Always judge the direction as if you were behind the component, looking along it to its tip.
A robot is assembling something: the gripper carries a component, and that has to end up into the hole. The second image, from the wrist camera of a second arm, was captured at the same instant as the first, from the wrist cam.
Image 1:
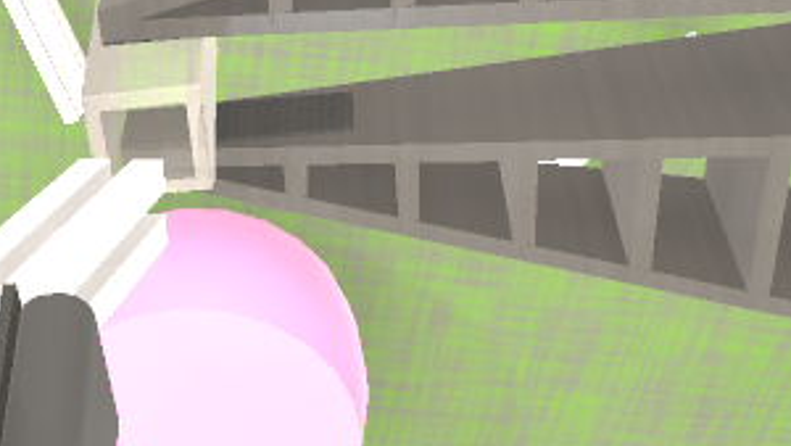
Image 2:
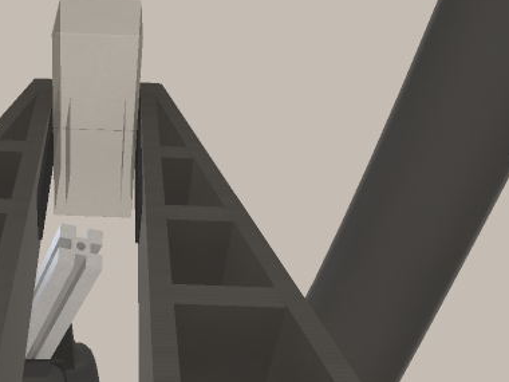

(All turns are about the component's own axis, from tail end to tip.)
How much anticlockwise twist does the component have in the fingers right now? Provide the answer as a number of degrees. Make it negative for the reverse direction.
-4
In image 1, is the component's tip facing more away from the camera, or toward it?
Away
